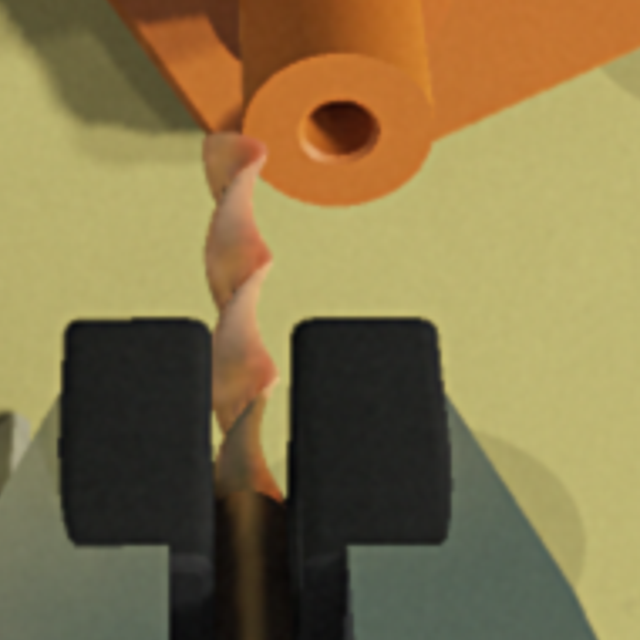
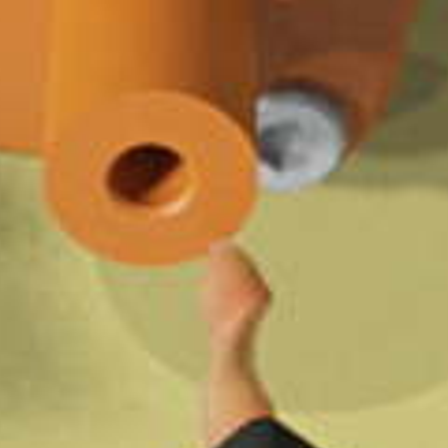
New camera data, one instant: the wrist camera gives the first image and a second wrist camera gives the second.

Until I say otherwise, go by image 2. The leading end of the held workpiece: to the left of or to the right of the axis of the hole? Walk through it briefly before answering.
Leading end at (236, 264), hole at (151, 180)
Gap along the axis ≈ 1.4 mm
Pushed straight in, it lands at (235, 246)
Its miss has a component of 84.0 px to the right
Scale that way ≈ 21.13 px/mm
Offset = 84.0 / 21.13 = 4.0 mm
Answer: right

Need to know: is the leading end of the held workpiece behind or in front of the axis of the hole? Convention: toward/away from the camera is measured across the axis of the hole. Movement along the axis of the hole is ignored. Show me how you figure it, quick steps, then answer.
Image 2: leading end at (236, 264), hole at (151, 180)
Image 1: leading end at (234, 145), hole at (339, 132)
Let g be the gap along the axis, d the offset away from image 2's camera, and s the offset to the right in image 2
s ≈ 4.0 mm
In image 2 it looks 3.9 mm out along the axis: 0.58 g + 0.81 d - 0.02 s = 3.9
In image 1 it looks 0.3 mm out along the axis: 0.6 g - 0.64 d + 0.48 s = 0.3
Solving: g = 1.4 mm, d = 3.9 mm
Answer: behind
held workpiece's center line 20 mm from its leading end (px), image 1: (243, 402)
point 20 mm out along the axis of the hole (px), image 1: (358, 385)
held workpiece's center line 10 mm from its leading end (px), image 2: (239, 397)
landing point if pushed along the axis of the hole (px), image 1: (234, 129)
